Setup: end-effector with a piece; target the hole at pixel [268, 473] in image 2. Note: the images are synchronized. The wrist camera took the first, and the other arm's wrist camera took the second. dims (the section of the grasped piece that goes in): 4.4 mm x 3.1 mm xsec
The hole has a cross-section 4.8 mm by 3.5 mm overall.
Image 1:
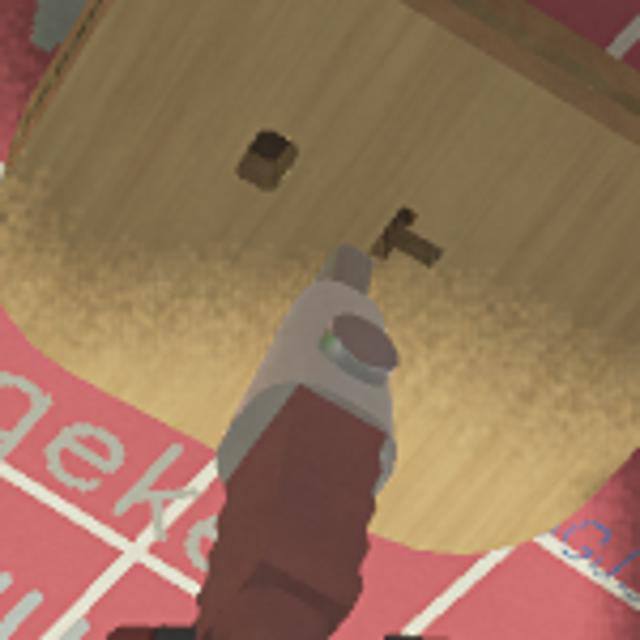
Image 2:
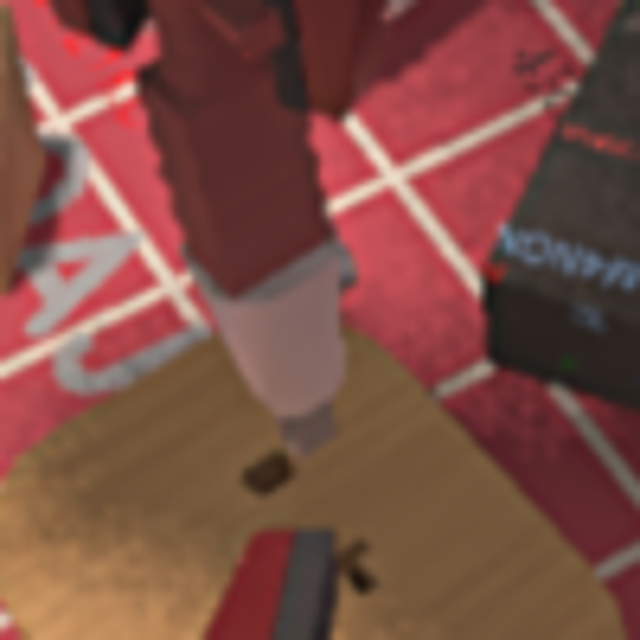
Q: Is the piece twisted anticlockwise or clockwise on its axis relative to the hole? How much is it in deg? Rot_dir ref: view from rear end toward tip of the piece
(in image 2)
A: 1° anticlockwise
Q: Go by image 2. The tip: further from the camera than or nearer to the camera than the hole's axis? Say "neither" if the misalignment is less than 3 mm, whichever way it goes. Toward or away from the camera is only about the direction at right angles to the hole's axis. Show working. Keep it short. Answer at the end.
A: Image 2: tip at (310, 436), hole at (268, 473)
Image 1: tip at (344, 271), hole at (267, 161)
Let g be the gap along the axis, d the offset away from image 2's camera, and s the offset to the right in image 2
s ≈ 4.3 mm
In image 2 it looks 2.2 mm out along the axis: 0.56 g + 0.83 d - 0.02 s = 2.2
In image 1 it looks 7.0 mm out along the axis: 0.5 g - 0.64 d - 0.58 s = 7.0
Solving: g = 12.1 mm, d = -5.4 mm
So: Nearer
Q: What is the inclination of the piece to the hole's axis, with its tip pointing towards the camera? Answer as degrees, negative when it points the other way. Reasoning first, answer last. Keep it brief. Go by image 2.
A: Tip at (310, 436)
30 mm back along its center line: (246, 191)
If it were straight, that would be at (260, 207)
The difference has a component of 18.7 px further from the camera
At about 10.52 px/mm, that's 18.7 / 10.52 = 1.8 mm
Its rear end leans asin(1.8 / 30) = 3° that way, so its tip points nearer to the camera
So: 3
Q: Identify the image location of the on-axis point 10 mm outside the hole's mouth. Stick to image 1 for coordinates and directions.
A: (257, 230)
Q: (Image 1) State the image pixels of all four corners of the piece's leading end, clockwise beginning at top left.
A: (342, 238), (377, 260), (346, 302), (311, 282)
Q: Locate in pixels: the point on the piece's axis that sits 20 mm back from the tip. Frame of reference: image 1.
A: (312, 422)
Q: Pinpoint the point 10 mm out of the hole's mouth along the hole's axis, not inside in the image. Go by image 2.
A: (253, 410)
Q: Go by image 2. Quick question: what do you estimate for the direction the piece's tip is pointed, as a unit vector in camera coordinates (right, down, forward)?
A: [0.05, 0.53, 0.85]
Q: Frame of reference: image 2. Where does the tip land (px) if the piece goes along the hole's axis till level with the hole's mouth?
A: (326, 511)
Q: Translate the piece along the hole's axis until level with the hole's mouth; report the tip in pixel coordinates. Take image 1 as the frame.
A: (352, 186)
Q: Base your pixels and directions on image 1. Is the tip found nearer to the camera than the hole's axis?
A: No
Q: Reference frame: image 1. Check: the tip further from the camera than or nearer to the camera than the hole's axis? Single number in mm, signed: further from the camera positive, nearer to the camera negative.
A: 1.3
